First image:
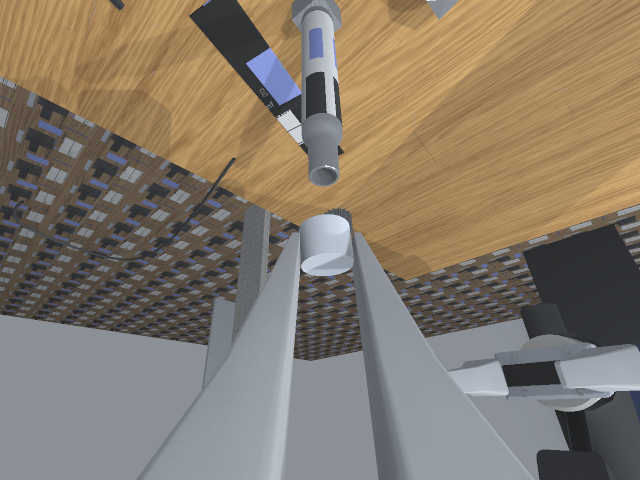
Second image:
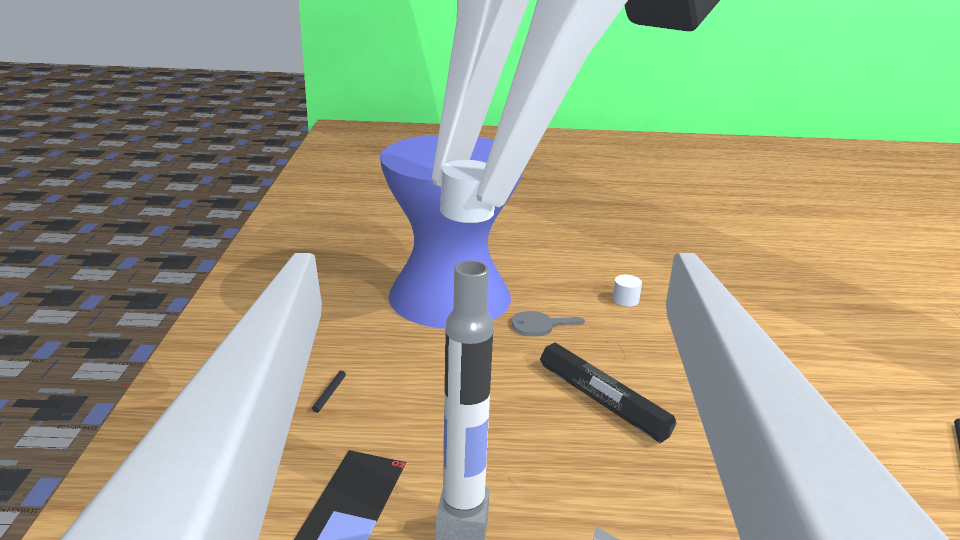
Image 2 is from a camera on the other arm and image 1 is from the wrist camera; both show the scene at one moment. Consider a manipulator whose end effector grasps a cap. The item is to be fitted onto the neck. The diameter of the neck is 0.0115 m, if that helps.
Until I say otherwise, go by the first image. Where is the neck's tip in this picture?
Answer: [324, 176]
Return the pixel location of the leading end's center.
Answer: [324, 227]
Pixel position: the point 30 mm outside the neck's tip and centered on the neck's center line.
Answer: [327, 248]
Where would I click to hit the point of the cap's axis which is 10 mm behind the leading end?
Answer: [326, 253]
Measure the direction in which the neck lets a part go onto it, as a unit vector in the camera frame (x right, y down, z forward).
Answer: [-0.03, -0.87, 0.50]
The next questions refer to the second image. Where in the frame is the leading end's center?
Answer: [467, 211]
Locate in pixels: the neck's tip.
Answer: [471, 267]
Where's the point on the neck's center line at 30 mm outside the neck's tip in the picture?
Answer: [474, 182]
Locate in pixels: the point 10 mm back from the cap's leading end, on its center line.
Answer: [469, 182]
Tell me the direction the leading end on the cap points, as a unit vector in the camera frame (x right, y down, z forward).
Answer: [-0.07, 0.87, 0.49]
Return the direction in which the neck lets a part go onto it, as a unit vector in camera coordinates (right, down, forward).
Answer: [-0.04, 0.88, 0.46]
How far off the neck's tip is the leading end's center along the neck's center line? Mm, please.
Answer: 21 mm
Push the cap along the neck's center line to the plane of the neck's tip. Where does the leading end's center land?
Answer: [465, 269]
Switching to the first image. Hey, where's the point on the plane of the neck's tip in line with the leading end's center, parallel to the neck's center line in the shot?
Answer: [322, 181]
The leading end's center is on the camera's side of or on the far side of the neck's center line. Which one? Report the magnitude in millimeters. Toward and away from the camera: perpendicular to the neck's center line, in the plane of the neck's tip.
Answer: 2 mm to the far side
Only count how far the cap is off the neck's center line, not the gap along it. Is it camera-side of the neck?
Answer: No.
